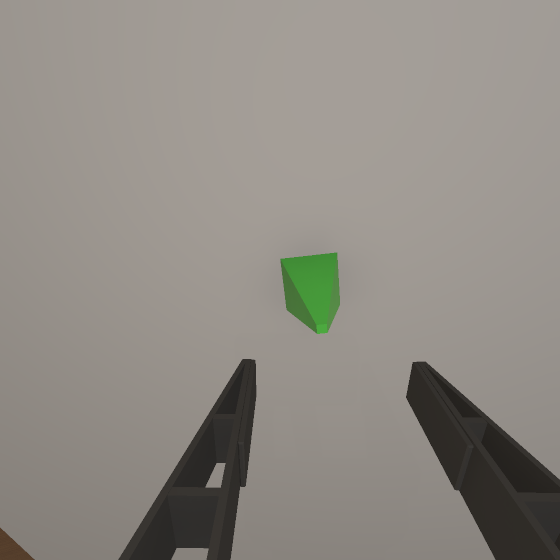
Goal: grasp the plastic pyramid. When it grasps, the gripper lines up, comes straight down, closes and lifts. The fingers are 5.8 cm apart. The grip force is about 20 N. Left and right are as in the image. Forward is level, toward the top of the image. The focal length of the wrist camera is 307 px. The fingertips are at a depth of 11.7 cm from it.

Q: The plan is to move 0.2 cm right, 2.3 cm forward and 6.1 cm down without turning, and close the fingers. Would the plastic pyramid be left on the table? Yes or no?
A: Yes

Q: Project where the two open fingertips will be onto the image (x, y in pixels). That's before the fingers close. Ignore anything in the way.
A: (267, 269) and (374, 270)

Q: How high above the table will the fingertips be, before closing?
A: 3.9 cm
